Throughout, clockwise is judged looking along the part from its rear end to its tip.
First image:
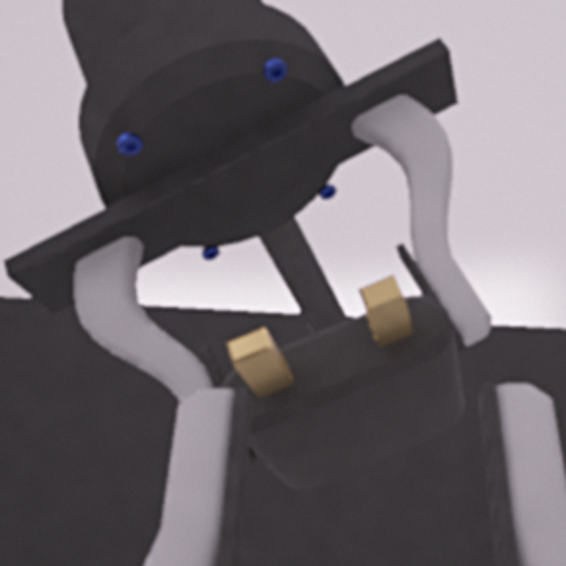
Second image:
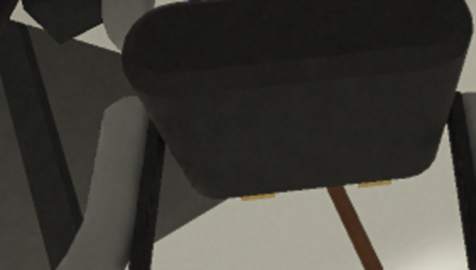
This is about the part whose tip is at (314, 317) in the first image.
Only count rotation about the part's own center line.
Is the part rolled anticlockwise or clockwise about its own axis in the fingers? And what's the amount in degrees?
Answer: Anticlockwise, 5 deg

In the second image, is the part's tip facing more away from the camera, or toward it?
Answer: Away
